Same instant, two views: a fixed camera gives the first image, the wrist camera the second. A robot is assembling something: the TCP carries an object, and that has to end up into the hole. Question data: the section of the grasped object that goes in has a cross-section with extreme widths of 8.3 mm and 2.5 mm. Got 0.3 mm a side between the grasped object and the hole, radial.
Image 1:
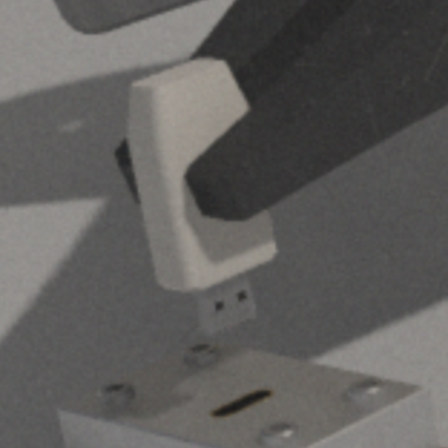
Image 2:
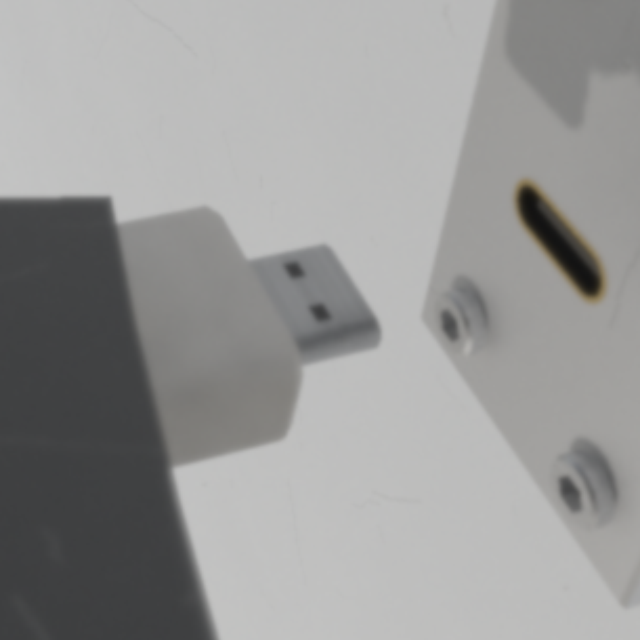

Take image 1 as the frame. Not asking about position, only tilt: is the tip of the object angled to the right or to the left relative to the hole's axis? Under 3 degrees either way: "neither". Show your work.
Tip at (229, 325)
30 mm back along its center line: (181, 89)
If it were straight, that would be at (187, 90)
The difference has a component of 5.4 px to the left
At about 8.4 px/mm, that's 5.4 / 8.4 = 0.6 mm
Its tail end leans asin(0.6 / 30) = 1° that way, so its tip points to the right
Answer: neither

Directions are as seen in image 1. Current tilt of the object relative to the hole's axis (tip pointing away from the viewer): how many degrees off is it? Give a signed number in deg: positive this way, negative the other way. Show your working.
If it were straight, the object would be seen about 71° from end-on
It's seen about 73° from end-on
Its tail end leans 73 - 71 = 2° away from the viewer, so its tip points toward the viewer
Answer: -2

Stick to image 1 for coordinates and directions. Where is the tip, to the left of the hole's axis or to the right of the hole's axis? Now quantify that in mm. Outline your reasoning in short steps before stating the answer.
Tip at (229, 325), hole at (242, 403)
Gap along the axis ≈ 12.1 mm
Pushed straight in, it lands at (245, 416)
Its miss has a component of 1.2 px to the right
Scale that way ≈ 8.05 px/mm
Offset = 1.2 / 8.05 = 0.1 mm
Answer: 0.1 mm right

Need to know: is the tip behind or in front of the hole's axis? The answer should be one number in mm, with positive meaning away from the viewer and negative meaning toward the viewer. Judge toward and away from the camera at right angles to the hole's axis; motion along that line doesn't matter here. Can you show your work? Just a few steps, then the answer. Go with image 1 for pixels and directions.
Image 1: tip at (229, 325), hole at (242, 403)
Image 2: tip at (352, 294), hole at (558, 239)
Let g be the gap along the axis, d the offset away from image 1's camera, and s the offset to the right in image 1
s ≈ 0.2 mm
In image 1 it looks 9.7 mm out along the axis: 0.94 g + 0.35 d = 9.7
In image 2 it looks 12.7 mm out along the axis: 0.85 g - 0.52 d = 12.7
Solving: g = 12.1 mm, d = -4.7 mm
Answer: -4.7
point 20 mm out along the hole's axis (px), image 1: (215, 253)
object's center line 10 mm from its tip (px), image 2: (204, 327)
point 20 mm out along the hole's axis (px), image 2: (258, 314)
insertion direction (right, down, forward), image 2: [0.96, -0.20, 0.22]
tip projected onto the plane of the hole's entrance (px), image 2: (521, 251)
